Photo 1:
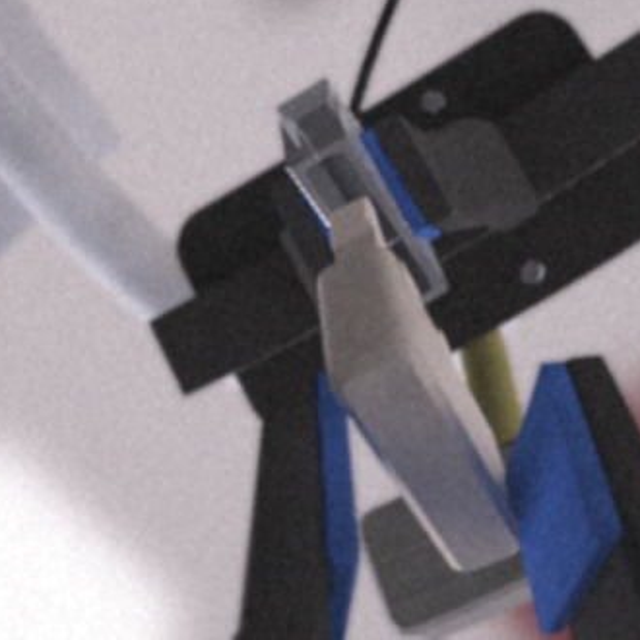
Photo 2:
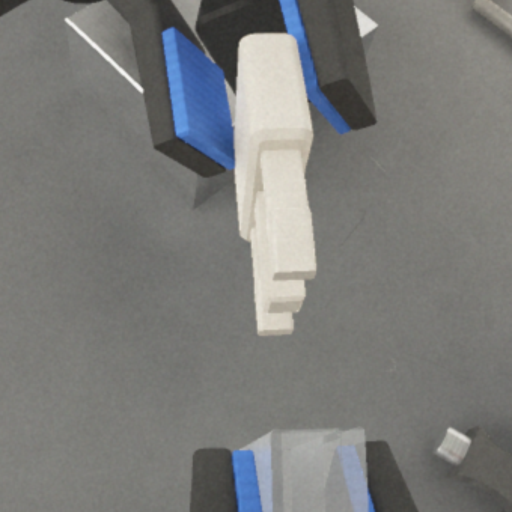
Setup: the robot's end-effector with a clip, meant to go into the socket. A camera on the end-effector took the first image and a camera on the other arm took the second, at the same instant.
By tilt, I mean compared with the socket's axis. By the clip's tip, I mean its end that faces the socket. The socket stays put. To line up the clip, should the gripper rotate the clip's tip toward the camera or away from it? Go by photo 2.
Rotate the tip 3° away from the camera.
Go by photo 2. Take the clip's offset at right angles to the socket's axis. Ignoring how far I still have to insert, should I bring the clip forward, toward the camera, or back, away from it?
I should bring it forward.
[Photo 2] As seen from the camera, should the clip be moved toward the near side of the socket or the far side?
near
